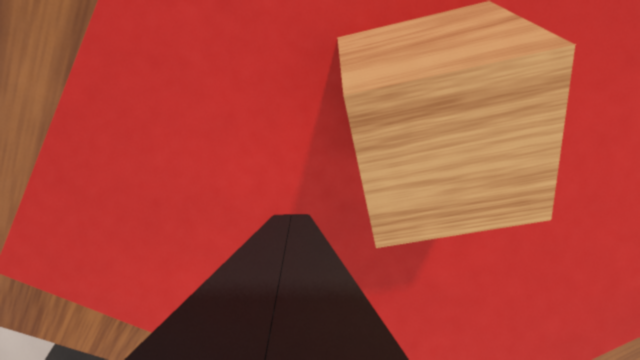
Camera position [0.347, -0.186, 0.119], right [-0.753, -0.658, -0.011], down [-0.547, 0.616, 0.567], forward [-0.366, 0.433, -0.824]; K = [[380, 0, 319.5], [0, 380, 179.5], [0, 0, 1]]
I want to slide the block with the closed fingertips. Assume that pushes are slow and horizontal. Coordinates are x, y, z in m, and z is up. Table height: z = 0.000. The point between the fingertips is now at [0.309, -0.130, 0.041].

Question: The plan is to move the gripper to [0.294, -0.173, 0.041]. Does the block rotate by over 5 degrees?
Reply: No
